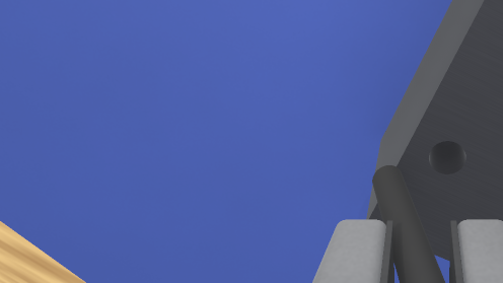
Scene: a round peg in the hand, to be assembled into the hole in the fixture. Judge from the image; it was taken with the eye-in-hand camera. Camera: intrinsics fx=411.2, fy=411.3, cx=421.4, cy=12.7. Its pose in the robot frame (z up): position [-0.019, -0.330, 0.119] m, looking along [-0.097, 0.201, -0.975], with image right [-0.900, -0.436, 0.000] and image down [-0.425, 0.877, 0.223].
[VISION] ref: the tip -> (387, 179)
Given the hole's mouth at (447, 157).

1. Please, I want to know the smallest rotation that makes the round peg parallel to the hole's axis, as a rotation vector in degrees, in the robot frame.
[-8, 14, 0]
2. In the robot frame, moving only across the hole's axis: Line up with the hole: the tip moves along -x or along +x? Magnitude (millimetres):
-x, 10.0 mm
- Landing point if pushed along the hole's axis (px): (387, 176)
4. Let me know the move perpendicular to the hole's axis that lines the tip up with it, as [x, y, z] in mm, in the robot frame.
[-10.0, -9.8, 0.0]
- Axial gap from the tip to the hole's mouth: 1.1 mm
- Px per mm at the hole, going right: 4.5
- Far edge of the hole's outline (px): (446, 174)
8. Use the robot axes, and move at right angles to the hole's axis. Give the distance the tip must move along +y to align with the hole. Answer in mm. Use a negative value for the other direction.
-9.8
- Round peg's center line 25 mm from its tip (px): (416, 267)
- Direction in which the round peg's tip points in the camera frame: [-0.27, -0.20, 0.94]
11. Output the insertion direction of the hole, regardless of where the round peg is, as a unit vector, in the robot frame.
[0.00, 0.00, -1.00]
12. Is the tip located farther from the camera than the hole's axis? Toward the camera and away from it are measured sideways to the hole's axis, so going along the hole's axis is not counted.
Yes
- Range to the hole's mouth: 9.6 cm
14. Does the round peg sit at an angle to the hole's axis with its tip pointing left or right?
Left
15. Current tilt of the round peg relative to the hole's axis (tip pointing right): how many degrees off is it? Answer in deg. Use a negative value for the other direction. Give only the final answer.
-16
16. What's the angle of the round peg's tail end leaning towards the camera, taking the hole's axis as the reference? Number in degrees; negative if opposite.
1
